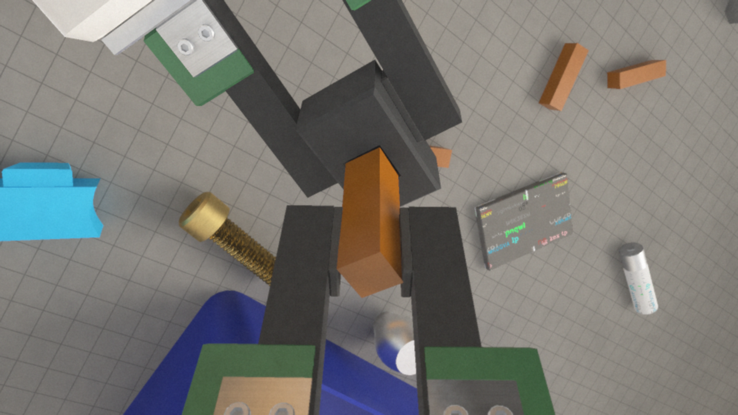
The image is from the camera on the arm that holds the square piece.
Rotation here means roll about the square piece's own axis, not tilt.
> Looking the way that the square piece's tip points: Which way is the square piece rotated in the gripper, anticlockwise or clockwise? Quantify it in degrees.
30.0° anticlockwise
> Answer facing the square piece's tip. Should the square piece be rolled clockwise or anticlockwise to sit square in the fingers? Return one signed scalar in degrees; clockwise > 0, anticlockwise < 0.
-30.0
